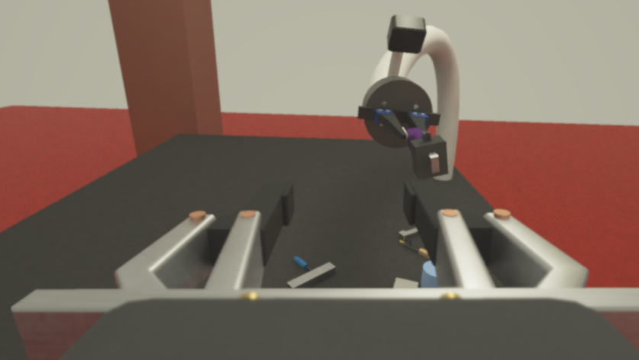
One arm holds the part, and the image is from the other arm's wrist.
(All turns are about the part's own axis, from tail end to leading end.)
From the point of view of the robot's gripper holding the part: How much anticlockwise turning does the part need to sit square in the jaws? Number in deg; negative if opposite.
16
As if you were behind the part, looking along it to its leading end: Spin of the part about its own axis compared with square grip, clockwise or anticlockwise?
Clockwise
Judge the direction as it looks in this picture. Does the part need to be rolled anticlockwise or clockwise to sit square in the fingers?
Clockwise
